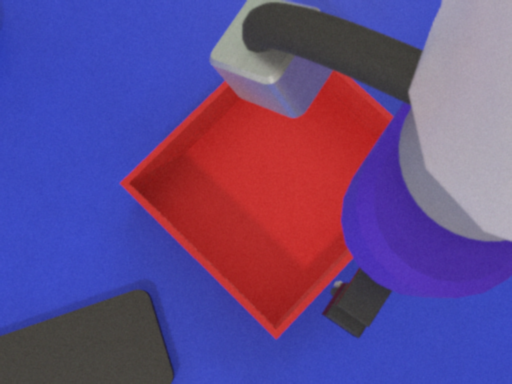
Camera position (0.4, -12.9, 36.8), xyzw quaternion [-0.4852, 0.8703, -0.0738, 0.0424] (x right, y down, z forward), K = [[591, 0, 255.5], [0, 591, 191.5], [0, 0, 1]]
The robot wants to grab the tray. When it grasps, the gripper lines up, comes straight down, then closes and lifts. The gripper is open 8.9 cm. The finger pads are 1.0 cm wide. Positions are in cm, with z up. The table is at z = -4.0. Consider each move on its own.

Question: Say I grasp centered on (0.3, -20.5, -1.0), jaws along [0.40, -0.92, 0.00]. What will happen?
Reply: A finger hits the tray on the way in.

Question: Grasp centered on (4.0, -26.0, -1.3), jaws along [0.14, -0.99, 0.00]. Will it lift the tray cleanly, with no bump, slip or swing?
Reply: Yes

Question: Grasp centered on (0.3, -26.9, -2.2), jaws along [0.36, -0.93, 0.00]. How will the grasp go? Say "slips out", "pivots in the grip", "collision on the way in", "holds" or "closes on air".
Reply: closes on air
